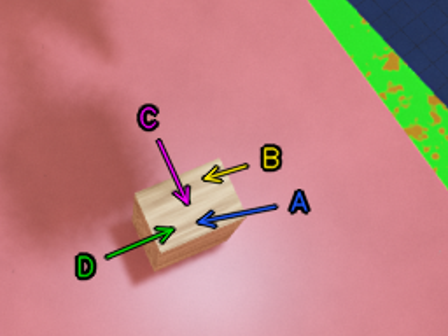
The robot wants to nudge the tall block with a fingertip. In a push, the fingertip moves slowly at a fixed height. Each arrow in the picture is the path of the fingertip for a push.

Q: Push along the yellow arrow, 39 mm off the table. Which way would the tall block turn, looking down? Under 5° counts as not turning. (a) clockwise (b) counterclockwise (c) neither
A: b
